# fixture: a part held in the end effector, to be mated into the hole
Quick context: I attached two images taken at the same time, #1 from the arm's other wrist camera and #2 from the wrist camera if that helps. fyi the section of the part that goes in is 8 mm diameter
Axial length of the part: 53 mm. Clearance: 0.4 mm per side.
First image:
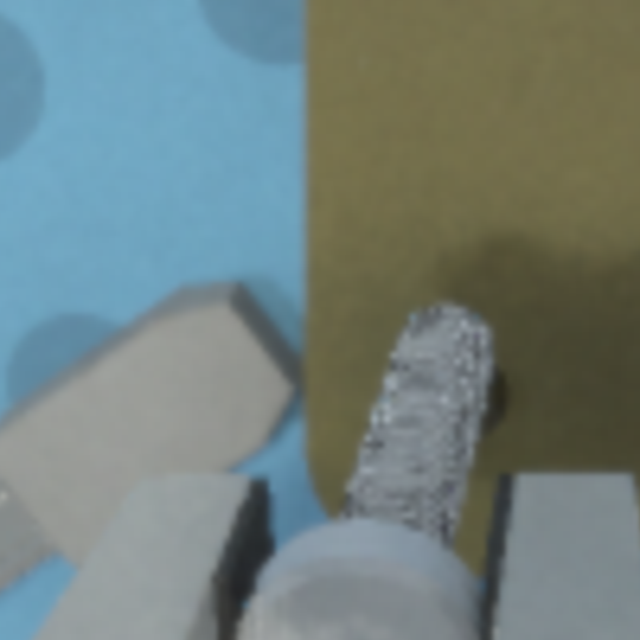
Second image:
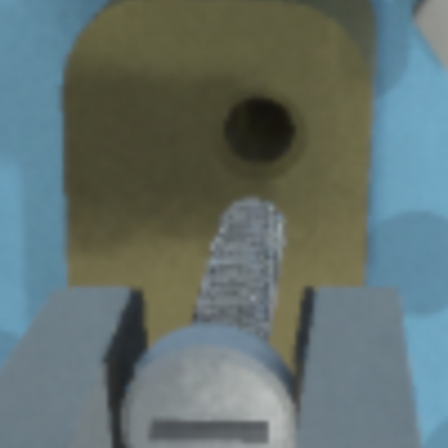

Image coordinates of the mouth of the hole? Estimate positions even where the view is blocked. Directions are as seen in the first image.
(458, 403)
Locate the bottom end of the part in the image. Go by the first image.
(446, 347)
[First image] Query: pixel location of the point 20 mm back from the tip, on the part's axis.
(418, 448)
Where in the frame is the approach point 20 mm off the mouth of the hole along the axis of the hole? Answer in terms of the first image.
(438, 494)
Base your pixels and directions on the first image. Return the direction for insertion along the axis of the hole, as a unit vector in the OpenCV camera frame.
[0.00, -0.43, 0.90]
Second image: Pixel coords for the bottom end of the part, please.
(252, 229)
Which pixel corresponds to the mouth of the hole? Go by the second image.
(258, 134)
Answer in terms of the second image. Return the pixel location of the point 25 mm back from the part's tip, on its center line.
(234, 309)
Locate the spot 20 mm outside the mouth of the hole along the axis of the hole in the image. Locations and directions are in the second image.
(241, 188)
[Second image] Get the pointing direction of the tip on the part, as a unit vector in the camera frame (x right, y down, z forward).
[-0.02, -0.40, 0.92]
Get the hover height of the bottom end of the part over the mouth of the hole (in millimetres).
9.9
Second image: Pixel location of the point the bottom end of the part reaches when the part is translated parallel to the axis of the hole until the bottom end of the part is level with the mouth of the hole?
(260, 201)
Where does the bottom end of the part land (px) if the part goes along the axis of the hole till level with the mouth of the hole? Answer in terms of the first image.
(455, 309)
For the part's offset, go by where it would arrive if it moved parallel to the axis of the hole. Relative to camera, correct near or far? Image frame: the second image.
Near
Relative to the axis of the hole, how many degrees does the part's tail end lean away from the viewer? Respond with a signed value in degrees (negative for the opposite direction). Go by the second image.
-2
